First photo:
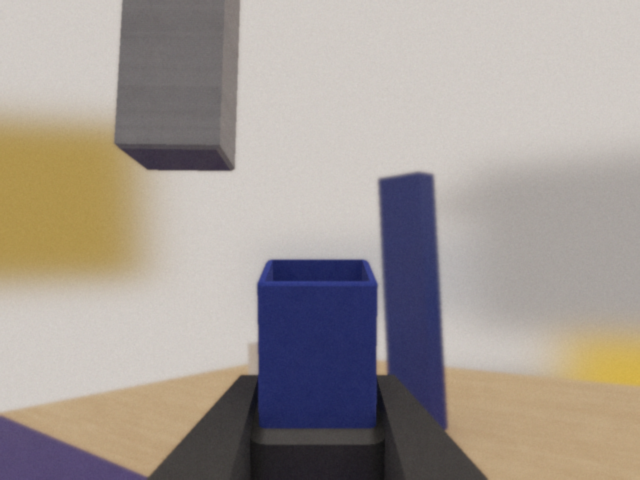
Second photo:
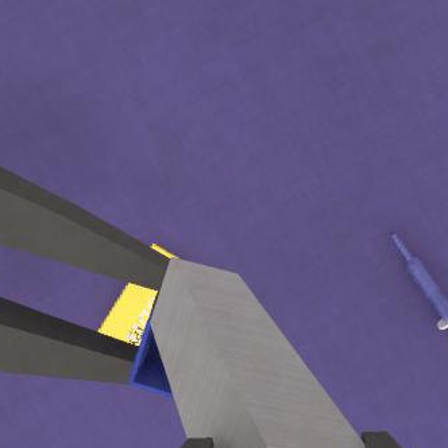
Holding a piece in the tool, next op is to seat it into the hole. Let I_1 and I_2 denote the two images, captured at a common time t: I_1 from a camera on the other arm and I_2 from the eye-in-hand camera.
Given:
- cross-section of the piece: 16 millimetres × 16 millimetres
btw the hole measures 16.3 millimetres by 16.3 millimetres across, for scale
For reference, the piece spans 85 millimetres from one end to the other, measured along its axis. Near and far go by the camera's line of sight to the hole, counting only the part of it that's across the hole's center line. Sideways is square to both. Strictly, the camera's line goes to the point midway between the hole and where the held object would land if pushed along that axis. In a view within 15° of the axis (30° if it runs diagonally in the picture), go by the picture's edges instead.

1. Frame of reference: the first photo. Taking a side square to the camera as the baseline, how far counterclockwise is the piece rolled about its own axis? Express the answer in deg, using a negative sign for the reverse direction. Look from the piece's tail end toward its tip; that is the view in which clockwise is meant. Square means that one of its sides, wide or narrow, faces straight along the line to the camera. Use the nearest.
-14.2

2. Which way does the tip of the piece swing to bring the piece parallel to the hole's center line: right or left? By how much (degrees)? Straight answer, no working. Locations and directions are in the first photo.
right, 2.6°

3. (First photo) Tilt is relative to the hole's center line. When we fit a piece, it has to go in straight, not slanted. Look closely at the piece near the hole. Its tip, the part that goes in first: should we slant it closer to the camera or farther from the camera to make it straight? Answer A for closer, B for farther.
B

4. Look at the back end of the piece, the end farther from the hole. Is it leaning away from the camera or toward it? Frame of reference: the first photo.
Away

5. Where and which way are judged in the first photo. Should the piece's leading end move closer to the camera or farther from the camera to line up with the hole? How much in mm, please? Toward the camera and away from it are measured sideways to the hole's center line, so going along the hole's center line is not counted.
closer, 3.1 mm
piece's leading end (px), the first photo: [179, 160]
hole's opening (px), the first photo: [317, 269]
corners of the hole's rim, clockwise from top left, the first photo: [272, 260], [362, 260], [370, 281], [264, 281]
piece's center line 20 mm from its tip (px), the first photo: [184, 44]
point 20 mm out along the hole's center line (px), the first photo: [317, 149]
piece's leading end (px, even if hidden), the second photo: [193, 297]
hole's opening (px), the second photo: [173, 362]
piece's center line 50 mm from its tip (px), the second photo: [243, 394]
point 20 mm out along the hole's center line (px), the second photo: [162, 390]
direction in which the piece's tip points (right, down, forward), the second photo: [-0.28, -0.26, 0.93]
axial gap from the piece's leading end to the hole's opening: 18.2 mm
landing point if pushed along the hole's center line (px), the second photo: [200, 280]
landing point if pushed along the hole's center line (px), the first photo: [183, 269]

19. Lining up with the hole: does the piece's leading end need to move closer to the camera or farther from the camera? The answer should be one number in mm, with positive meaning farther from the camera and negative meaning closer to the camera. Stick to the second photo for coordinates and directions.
22.6

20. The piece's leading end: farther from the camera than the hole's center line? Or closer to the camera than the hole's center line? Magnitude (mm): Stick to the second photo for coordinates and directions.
closer, 22.6 mm
